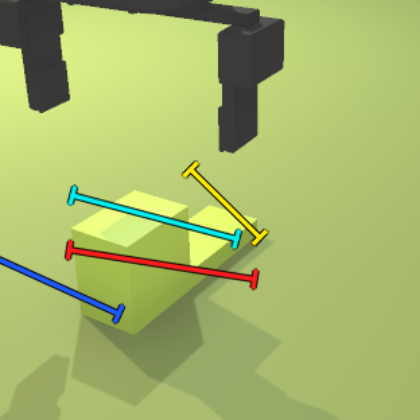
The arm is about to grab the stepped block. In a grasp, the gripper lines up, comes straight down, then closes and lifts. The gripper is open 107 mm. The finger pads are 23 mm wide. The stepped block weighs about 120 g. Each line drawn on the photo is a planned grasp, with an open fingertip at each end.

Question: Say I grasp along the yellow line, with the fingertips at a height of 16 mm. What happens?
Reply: The fingers miss it, and close on air.
